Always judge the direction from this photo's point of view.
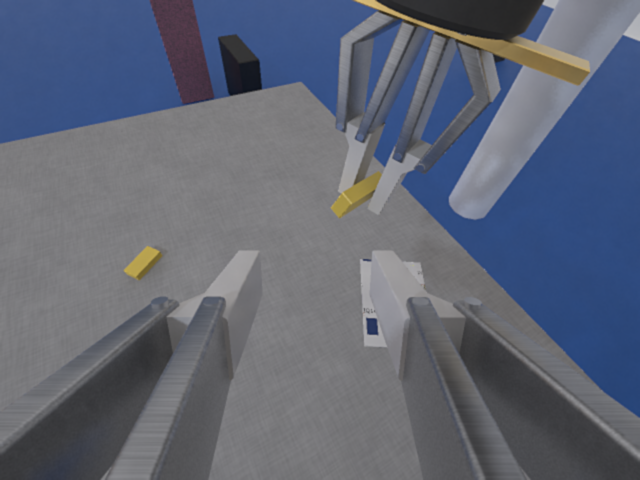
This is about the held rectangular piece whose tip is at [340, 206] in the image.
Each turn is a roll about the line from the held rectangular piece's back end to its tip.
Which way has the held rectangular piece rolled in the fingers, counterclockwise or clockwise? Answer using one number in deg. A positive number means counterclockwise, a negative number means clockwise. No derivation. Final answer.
-16
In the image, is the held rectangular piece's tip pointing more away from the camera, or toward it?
toward
